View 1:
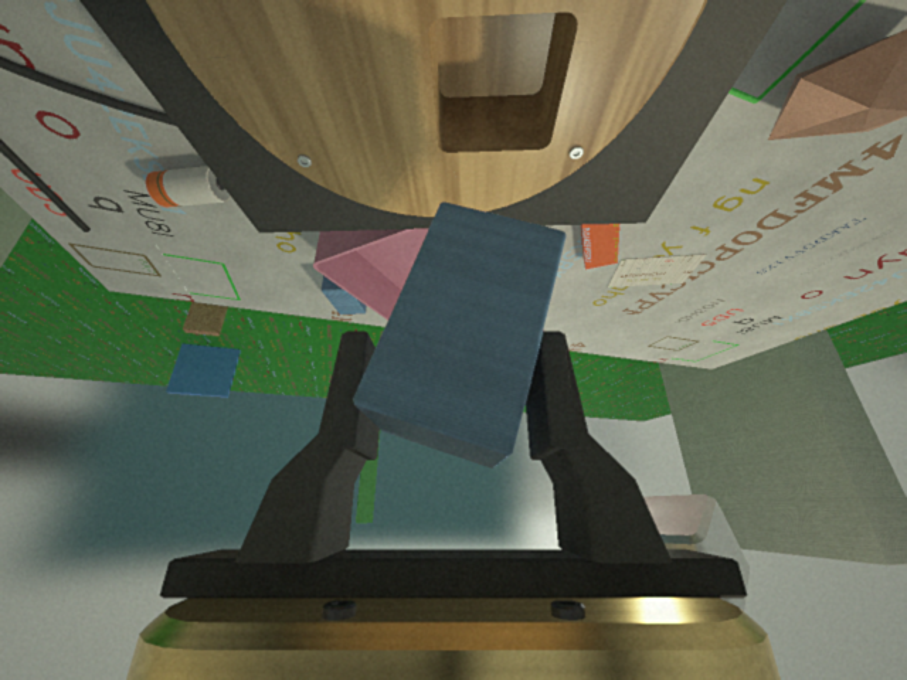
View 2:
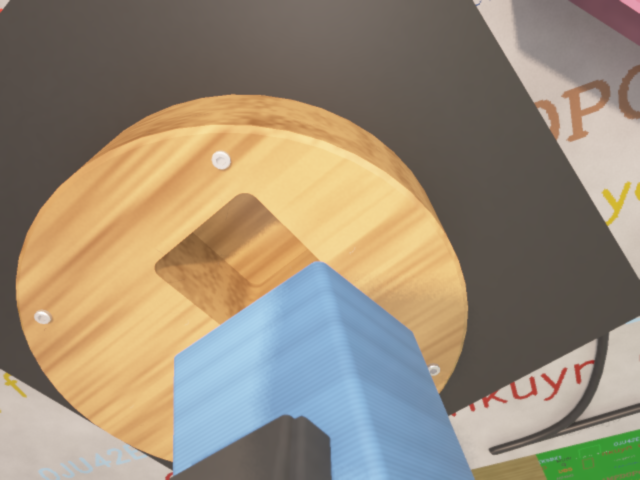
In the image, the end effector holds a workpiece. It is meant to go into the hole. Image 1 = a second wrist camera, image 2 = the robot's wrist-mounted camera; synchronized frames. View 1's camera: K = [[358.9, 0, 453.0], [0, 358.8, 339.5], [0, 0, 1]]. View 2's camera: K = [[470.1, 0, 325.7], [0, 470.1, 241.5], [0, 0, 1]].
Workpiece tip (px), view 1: (496, 254)
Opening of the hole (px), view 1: (498, 94)
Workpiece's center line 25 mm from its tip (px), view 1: (470, 330)
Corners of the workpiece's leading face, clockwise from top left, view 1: (443, 201), (564, 230), (537, 296), (446, 271)
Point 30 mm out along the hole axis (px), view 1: (504, 171)
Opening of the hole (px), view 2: (245, 274)
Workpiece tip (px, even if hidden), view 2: (300, 342)
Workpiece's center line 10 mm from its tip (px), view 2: (311, 391)
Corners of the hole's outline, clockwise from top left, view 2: (148, 268), (245, 187), (339, 279), (245, 344)
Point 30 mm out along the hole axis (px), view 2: (228, 354)
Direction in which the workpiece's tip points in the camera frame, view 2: [-0.22, -0.69, 0.69]
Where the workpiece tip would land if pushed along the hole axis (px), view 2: (304, 234)
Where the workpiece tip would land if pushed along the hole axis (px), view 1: (490, 157)
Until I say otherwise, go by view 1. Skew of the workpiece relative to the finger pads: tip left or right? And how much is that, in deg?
Right, 18 degrees
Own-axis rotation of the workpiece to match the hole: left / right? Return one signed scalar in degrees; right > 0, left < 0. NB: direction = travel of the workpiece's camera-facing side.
-2
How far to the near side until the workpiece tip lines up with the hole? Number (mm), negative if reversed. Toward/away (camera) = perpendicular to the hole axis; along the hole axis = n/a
20
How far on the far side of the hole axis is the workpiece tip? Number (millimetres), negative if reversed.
20
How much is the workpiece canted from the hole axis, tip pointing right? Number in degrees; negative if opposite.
18
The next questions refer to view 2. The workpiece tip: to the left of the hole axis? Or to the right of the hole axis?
Right
